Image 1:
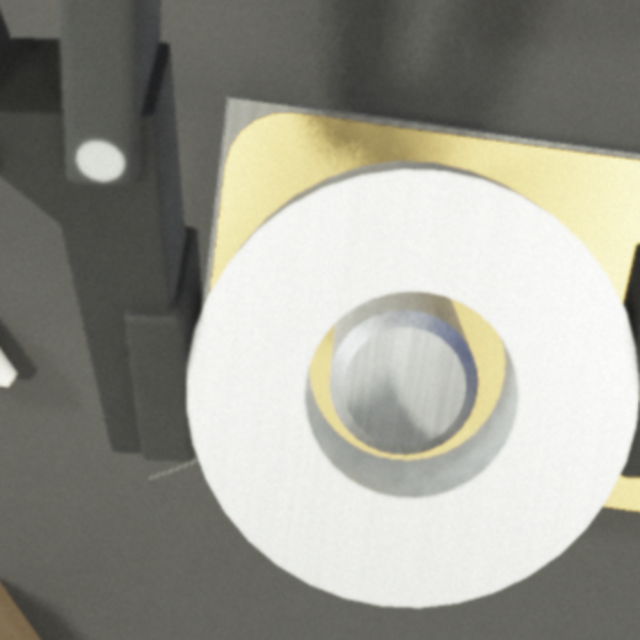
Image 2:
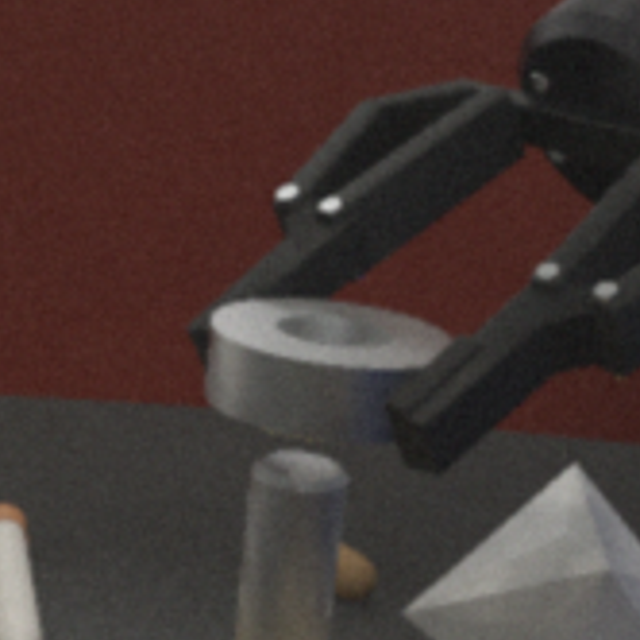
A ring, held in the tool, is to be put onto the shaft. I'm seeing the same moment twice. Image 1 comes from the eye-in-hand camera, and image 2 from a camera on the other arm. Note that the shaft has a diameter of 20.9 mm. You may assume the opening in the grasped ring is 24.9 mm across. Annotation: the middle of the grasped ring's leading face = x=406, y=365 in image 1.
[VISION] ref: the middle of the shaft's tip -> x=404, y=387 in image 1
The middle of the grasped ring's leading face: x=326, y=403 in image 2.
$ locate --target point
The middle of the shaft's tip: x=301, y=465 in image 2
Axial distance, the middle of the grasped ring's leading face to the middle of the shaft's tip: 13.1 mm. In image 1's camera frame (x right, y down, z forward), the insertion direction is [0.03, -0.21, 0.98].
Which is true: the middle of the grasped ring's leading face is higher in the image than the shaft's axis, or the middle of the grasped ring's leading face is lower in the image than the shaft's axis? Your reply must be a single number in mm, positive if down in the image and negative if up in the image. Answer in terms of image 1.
-6.0
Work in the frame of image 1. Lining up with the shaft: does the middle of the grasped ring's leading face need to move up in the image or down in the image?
Down
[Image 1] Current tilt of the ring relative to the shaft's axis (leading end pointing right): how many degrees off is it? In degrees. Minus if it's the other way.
0
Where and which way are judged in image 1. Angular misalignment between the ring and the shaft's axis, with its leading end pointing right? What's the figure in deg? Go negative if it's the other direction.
0
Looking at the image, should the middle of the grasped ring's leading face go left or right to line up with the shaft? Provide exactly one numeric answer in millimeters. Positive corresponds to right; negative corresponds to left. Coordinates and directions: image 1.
0.2
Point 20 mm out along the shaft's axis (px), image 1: x=409, y=426
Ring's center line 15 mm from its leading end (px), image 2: x=334, y=335
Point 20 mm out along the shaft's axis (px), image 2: x=310, y=376
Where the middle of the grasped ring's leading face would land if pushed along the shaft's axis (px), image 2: x=320, y=460
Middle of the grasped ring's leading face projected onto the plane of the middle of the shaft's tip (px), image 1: x=403, y=344
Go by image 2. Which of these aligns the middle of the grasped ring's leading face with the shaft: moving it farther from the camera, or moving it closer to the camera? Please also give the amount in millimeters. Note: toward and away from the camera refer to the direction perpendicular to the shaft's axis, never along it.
Closer, 4.6 mm
